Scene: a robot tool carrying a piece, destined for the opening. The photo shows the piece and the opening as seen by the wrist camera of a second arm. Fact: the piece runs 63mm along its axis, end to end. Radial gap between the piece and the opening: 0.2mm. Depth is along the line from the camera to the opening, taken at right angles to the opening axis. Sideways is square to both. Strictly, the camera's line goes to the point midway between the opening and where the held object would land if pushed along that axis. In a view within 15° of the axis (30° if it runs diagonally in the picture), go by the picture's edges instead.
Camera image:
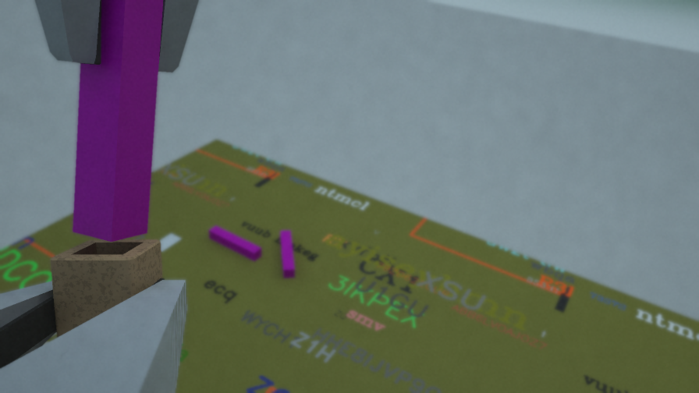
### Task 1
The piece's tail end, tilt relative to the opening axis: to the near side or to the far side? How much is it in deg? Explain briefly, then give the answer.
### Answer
If it were straight, the piece would be seen about 79° from end-on
It's seen about 75° from end-on
Its tail end leans 79 - 75 = 4° to the near side, so its tip points to the far side
Answer: near side, 4°
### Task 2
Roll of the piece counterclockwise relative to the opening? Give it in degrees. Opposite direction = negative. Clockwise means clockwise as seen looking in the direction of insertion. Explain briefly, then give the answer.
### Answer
Across its tip, its midline runs from [92, 228] to [130, 237]
Matched to the opening, that would run from [86, 229] to [135, 235]
So it's rolled about 20° clockwise
Answer: -20
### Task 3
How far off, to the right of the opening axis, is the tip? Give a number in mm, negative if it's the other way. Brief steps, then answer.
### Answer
Tip at [110, 232], opening at [108, 248]
Gap along the axis ≈ 3.3 mm
Pushed straight in, it lands at [112, 247]
Its miss has a component of 3.1 px right
Scale that way ≈ 4.91 px/mm
Offset = 3.1 / 4.91 = 0.6 mm
Answer: 0.6
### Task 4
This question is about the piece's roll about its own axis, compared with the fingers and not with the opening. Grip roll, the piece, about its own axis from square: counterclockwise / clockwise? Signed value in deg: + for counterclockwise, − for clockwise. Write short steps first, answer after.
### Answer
Across its tip, its midline runs from [92, 228] to [130, 237]
Square in the fingers, that would run from [97, 227] to [125, 238]
So it's rolled about 13° counterclockwise
Answer: 13
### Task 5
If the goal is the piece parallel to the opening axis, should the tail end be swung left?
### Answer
yes
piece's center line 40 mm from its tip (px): [121, 49]
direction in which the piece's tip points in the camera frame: [-0.12, 0.98, 0.16]
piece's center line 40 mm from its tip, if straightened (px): [97, 48]
